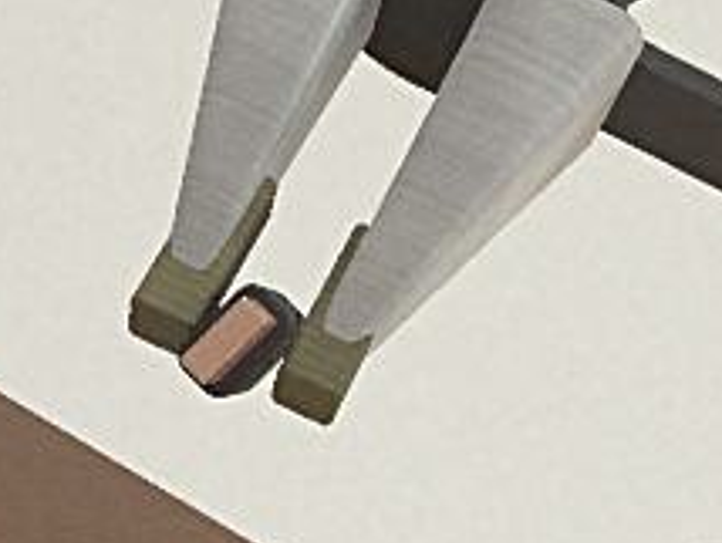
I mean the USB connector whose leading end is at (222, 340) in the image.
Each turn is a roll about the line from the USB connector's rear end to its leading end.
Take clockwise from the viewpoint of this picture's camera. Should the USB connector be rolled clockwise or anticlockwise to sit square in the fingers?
anticlockwise
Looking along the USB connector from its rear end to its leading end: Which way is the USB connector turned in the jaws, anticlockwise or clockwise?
anticlockwise
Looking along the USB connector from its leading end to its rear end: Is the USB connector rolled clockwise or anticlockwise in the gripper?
clockwise
